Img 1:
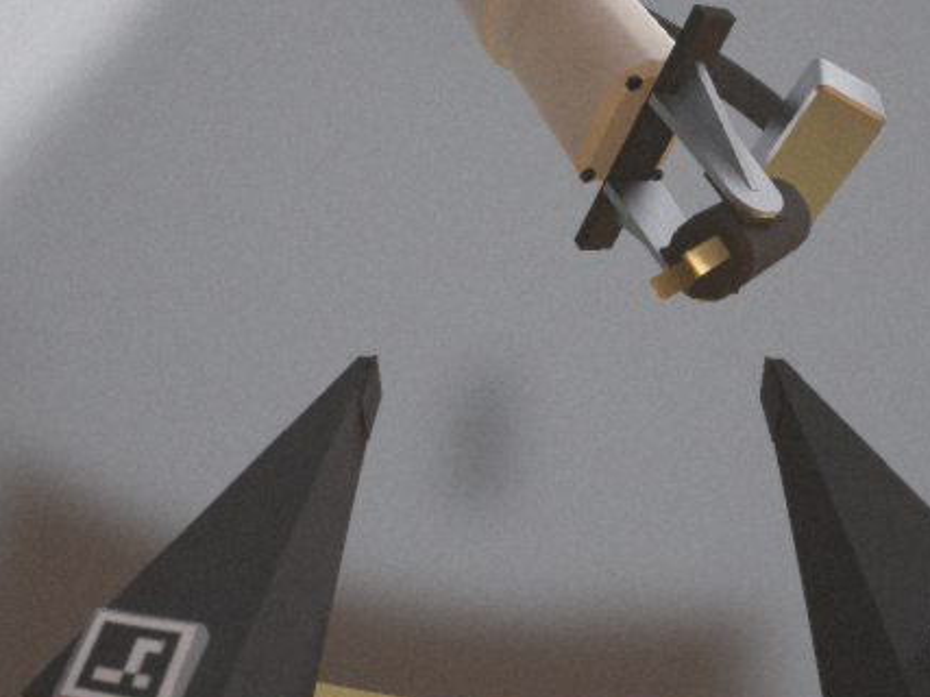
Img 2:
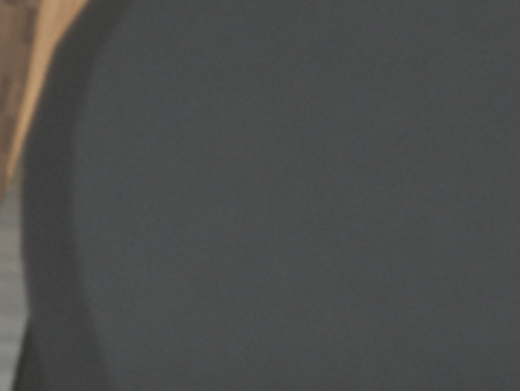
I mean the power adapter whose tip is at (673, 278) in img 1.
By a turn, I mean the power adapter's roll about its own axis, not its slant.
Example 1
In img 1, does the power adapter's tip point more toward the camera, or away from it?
toward
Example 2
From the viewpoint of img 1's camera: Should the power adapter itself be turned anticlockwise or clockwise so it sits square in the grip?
anticlockwise
